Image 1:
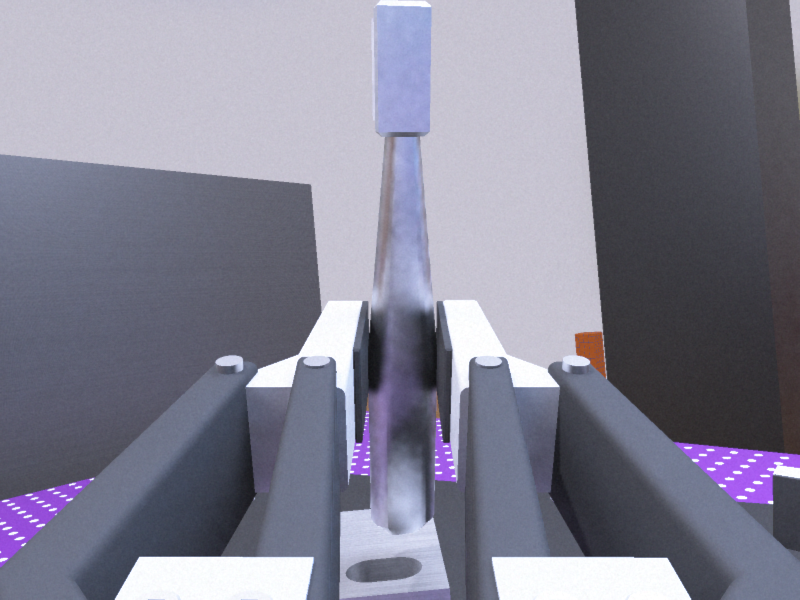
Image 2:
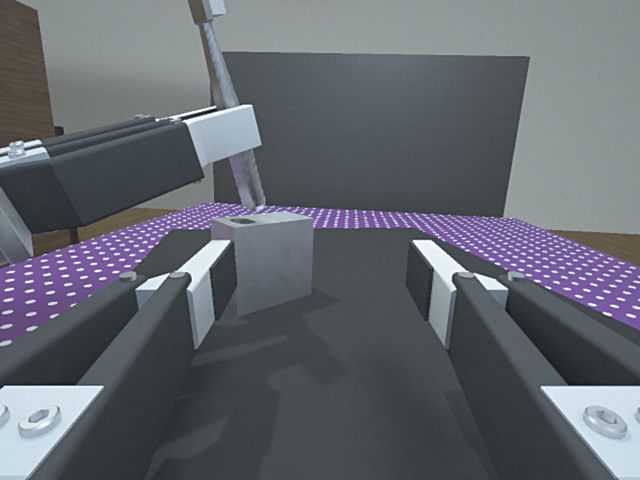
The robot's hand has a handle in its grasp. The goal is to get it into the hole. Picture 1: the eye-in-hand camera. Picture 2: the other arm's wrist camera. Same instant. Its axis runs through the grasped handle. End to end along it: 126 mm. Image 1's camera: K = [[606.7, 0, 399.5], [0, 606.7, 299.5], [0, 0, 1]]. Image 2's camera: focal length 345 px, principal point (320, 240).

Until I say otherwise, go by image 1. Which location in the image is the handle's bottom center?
(402, 526)
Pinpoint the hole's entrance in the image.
(384, 569)
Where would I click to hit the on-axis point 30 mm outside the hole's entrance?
(374, 451)
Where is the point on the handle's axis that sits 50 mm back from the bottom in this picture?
(402, 351)
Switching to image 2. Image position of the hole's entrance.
(242, 221)
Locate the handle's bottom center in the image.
(255, 208)
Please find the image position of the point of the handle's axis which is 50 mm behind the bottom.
(233, 127)
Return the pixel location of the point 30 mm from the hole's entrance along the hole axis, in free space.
(241, 172)
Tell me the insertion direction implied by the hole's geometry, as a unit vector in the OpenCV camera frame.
[-0.04, 0.97, 0.24]
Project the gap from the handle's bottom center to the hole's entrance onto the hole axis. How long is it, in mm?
8.2 mm
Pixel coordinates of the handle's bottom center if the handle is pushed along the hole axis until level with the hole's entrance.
(255, 221)
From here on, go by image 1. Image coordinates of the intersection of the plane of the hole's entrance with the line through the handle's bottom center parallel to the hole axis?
(405, 557)
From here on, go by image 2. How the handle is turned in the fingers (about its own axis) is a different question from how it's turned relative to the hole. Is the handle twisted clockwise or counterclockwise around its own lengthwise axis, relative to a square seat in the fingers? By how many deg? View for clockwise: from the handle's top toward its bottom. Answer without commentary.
counterclockwise, 12°
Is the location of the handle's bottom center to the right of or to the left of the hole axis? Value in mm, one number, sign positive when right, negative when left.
8.1
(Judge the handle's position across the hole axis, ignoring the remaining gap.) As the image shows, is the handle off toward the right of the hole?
Yes
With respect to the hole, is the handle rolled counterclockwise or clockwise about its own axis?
counterclockwise
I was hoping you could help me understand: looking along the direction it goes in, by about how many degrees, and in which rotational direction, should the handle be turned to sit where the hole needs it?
10° clockwise
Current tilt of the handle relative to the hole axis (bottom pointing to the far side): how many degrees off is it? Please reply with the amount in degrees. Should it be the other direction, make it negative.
13
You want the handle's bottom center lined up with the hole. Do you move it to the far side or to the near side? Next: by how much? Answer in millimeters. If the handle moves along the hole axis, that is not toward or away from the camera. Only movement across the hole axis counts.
far side, 1.8 mm
